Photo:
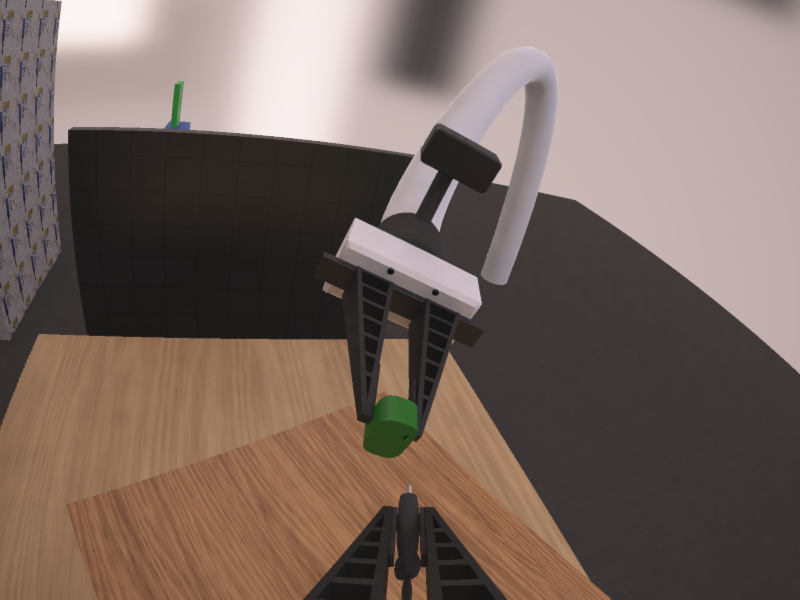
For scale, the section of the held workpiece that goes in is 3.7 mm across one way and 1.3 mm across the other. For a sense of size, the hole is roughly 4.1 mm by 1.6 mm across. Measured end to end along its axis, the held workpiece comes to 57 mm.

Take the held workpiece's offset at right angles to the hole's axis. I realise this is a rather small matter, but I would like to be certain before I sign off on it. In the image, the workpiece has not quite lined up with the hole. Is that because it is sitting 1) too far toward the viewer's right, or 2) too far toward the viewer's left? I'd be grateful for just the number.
1
